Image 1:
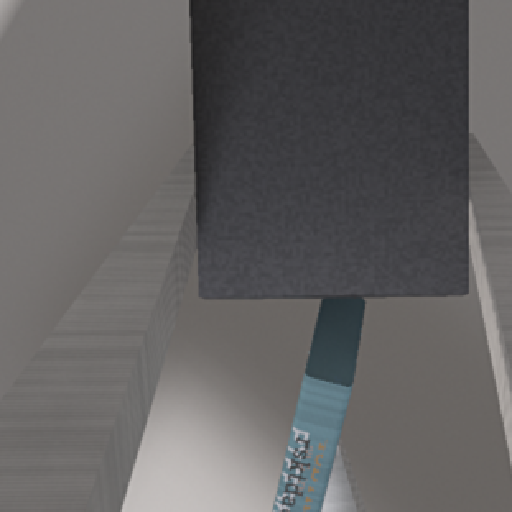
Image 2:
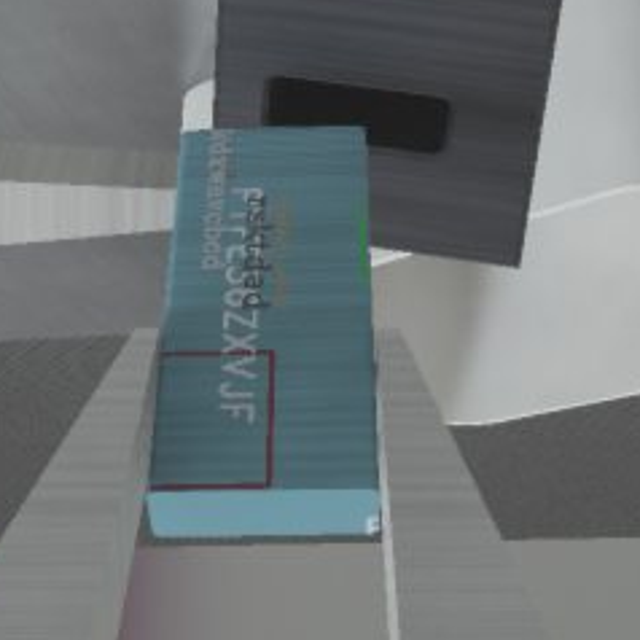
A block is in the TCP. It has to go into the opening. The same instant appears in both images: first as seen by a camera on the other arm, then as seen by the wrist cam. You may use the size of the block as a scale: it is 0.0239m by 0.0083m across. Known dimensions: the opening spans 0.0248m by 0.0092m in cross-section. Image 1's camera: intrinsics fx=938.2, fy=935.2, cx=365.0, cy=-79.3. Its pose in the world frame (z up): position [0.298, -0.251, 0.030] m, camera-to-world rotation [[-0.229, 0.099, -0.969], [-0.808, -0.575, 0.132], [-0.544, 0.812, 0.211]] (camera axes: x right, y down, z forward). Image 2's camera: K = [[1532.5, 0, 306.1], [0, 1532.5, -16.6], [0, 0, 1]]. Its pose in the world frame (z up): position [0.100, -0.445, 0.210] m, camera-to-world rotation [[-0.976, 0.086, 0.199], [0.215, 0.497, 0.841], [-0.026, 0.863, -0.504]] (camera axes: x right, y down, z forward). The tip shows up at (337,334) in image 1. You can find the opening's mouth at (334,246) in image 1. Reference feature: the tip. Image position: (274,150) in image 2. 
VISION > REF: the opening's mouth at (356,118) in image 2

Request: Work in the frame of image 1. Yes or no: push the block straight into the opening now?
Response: No. Tilt the block's tail end 12 deg right and 9 deg toward the camera, pivoting on its tip. Turn it 5 deg clockwise, as seen from its tail end. Shift the block 9.5 mm away from the camera. Then slide it straight in.
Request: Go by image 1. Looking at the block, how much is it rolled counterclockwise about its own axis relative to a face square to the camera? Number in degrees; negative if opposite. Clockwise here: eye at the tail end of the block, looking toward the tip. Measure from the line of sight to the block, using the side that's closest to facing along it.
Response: -2
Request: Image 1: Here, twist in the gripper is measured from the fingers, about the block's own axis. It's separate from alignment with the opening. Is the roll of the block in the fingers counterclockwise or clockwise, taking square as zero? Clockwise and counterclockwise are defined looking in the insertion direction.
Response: counterclockwise
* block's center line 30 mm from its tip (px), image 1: (304,470)
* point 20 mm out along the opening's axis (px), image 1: (336,348)
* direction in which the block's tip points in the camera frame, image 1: [0.21, -0.95, -0.25]
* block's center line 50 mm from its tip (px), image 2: (265,489)
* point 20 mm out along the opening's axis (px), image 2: (338,198)
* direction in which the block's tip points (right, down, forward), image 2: [0.00, -0.63, 0.78]
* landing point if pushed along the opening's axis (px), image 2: (288,105)
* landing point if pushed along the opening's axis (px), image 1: (336,270)
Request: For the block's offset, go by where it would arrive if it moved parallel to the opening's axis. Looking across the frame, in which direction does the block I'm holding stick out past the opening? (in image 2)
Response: To the left.
